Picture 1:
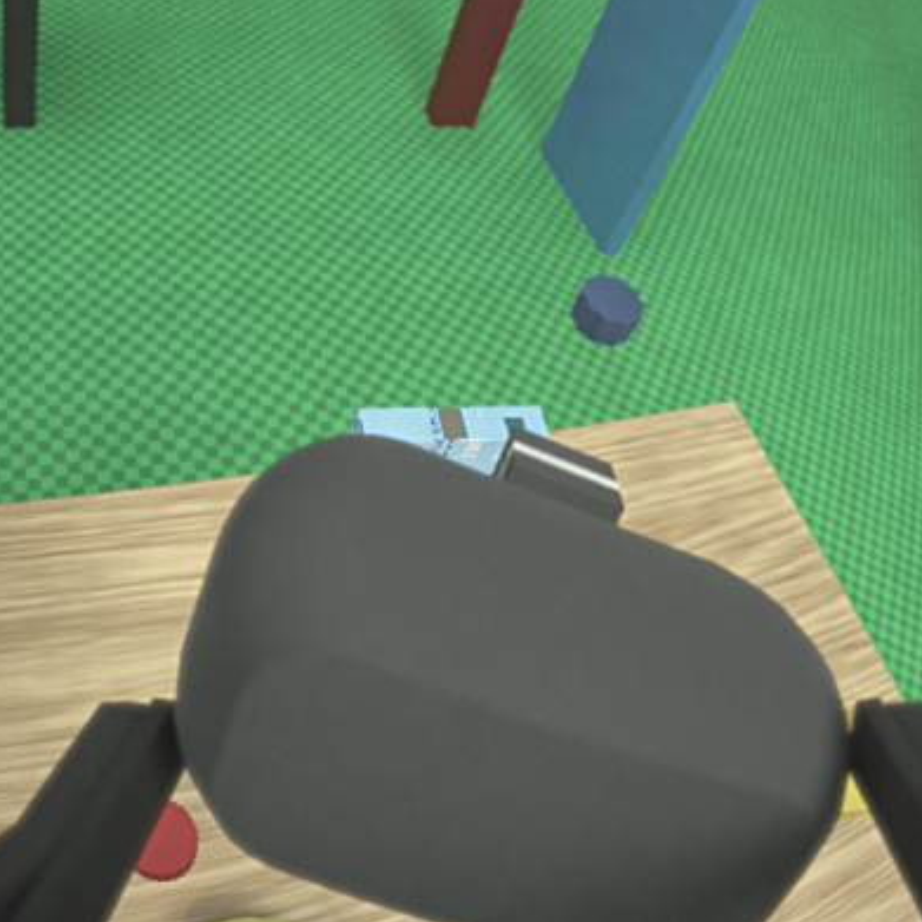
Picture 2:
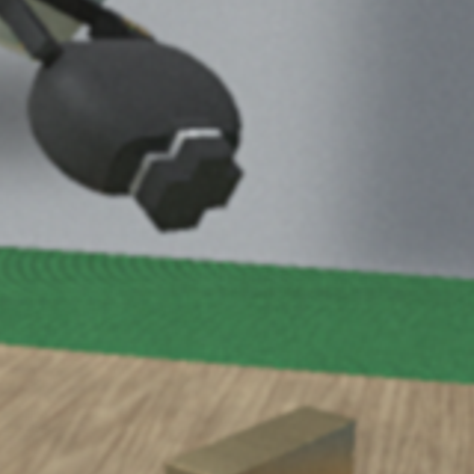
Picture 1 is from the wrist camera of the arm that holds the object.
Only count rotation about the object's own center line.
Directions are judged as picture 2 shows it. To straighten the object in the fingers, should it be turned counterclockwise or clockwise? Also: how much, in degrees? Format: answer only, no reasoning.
Clockwise, 23°
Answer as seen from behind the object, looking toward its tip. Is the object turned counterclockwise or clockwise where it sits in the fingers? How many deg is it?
Clockwise, 23°
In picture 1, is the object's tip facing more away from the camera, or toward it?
Away
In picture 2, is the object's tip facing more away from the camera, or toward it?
Toward
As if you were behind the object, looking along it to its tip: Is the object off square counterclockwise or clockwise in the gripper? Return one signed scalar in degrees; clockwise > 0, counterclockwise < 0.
23
